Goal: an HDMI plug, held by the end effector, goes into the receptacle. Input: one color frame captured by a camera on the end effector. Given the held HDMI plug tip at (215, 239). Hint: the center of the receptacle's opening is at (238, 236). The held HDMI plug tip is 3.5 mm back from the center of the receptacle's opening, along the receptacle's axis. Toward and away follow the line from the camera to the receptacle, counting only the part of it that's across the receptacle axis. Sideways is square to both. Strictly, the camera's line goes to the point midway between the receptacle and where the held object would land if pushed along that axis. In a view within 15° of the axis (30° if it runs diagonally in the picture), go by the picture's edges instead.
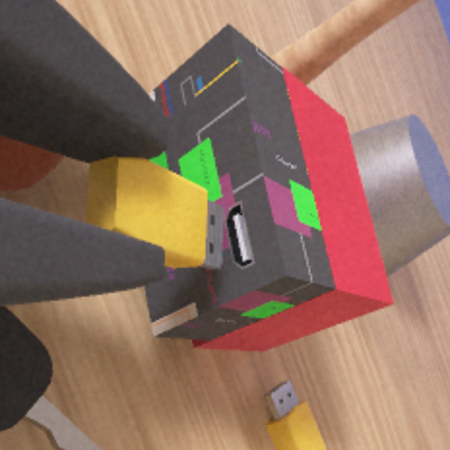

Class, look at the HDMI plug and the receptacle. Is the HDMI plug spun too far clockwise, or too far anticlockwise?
clockwise

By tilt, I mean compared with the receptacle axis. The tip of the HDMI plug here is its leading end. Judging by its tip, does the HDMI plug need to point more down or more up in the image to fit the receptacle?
up

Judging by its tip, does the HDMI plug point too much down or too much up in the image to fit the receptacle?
down

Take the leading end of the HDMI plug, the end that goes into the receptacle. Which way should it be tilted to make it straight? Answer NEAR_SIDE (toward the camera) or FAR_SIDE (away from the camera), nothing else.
NEAR_SIDE

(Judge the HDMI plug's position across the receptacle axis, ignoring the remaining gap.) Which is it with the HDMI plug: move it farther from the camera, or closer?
Move it closer to the camera, 3.3 mm.

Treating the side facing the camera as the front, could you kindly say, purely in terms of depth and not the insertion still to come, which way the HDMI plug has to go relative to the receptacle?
Toward the front

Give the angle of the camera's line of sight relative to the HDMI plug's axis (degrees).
40.3°

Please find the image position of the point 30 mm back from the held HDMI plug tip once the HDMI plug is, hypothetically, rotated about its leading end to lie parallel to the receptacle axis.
(105, 206)

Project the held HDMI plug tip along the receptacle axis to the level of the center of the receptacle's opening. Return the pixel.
(225, 242)
